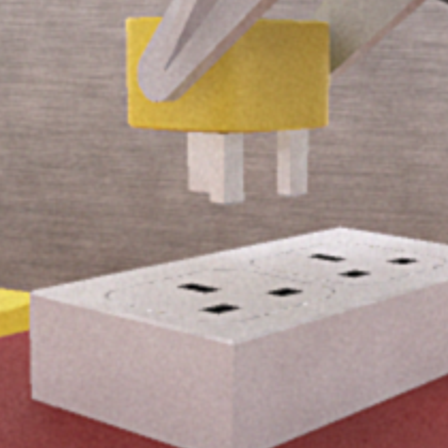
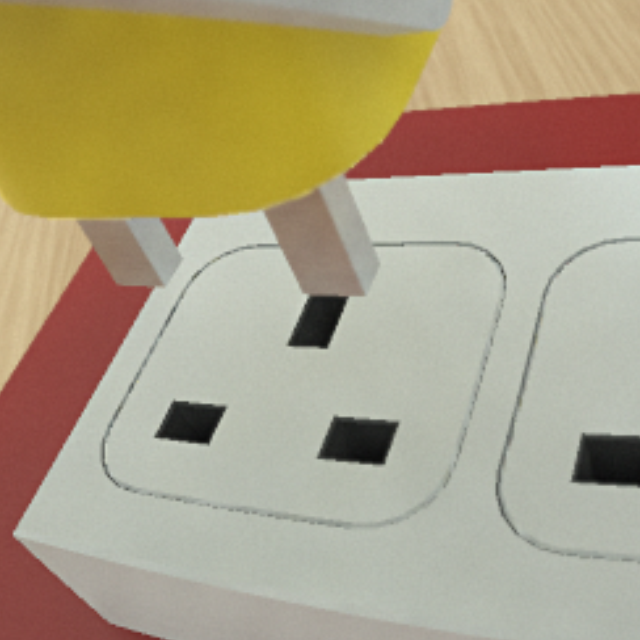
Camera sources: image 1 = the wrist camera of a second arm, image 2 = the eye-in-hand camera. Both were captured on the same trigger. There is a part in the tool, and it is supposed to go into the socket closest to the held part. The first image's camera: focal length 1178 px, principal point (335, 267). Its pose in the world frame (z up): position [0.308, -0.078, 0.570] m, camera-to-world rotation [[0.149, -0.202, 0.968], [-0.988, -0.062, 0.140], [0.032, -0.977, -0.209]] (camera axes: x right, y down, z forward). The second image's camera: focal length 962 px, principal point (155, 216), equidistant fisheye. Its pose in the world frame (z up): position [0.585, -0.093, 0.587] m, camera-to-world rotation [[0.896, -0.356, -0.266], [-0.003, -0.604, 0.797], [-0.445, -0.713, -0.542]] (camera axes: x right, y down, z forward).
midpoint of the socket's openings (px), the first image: (222, 293)
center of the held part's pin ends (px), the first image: (230, 195)
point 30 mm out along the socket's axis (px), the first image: (224, 163)
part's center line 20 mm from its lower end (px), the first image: (229, 107)
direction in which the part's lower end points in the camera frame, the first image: [-0.01, 0.98, 0.18]
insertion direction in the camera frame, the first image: [-0.03, 0.98, 0.21]
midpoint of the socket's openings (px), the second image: (299, 365)
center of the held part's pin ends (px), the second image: (279, 212)
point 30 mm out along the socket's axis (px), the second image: (190, 176)
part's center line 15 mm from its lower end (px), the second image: (221, 94)
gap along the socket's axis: 22 mm
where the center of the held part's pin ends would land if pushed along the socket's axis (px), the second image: (348, 347)
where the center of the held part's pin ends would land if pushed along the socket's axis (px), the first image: (228, 287)

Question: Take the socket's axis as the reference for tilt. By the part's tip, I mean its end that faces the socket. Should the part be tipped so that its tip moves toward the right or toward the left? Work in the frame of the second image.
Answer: Its tip should move toward the right.

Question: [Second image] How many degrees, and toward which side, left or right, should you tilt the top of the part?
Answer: 2 degrees, left

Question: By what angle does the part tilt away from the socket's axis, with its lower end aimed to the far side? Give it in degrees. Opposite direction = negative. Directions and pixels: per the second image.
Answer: -1

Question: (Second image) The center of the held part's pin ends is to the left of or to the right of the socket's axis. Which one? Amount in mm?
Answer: right, 6 mm

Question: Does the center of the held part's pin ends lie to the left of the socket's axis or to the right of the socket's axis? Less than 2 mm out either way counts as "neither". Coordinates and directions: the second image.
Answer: right

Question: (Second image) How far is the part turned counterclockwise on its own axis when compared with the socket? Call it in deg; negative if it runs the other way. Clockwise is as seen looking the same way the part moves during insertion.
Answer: -1

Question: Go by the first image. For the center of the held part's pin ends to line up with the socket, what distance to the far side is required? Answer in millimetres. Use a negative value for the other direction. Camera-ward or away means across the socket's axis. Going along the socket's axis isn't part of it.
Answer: -6

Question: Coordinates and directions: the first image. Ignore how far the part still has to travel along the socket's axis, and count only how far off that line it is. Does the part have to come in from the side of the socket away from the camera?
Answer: Yes
